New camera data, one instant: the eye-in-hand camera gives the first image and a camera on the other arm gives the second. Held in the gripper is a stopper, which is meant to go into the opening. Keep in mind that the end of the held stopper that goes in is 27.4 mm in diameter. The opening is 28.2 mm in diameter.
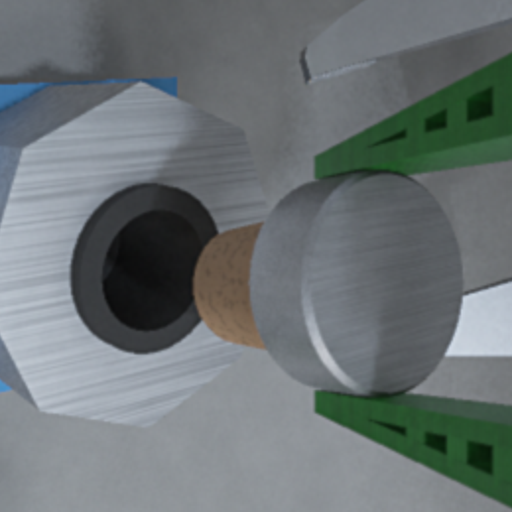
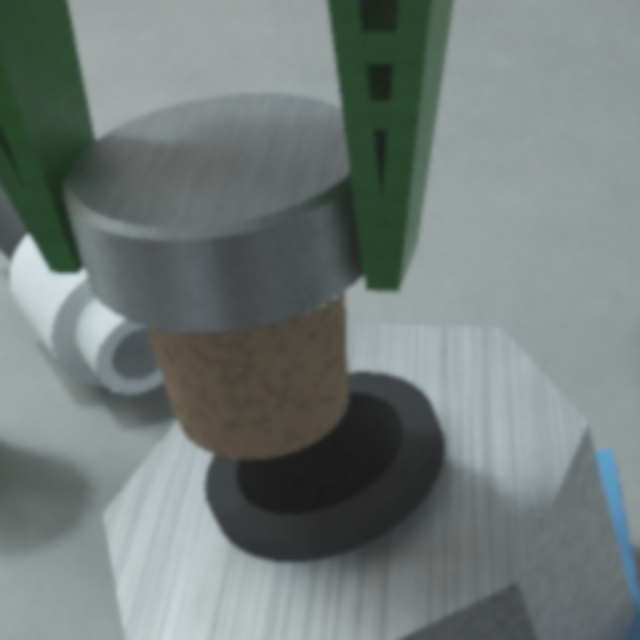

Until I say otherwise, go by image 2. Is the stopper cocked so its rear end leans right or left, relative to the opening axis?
Right
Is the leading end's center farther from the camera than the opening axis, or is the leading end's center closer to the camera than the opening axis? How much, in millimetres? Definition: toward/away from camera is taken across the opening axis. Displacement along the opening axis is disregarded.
8.4 mm closer
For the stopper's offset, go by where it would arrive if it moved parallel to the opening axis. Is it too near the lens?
Yes
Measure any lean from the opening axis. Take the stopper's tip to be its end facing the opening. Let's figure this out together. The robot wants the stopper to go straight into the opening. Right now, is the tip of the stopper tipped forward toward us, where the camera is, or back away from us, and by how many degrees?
Back away from us, 4 degrees.
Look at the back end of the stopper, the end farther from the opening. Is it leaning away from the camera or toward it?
Toward it
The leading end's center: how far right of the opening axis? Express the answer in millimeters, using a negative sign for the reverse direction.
-4.6
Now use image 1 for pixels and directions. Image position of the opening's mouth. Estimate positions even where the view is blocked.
x=154, y=271
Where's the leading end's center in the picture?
x=241, y=286
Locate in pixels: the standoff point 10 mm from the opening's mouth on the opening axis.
x=181, y=280
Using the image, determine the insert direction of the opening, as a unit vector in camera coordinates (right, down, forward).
[-0.49, -0.21, 0.85]
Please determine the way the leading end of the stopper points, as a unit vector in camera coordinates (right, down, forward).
[-0.46, 0.00, 0.89]
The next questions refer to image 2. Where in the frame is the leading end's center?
x=262, y=402
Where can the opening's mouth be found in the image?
x=318, y=449
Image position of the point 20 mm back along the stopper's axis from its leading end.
x=241, y=283
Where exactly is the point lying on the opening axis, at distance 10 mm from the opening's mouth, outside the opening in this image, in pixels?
x=297, y=402
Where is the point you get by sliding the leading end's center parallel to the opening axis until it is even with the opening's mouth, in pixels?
x=305, y=492
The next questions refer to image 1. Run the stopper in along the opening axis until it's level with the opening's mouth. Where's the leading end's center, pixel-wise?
x=188, y=269
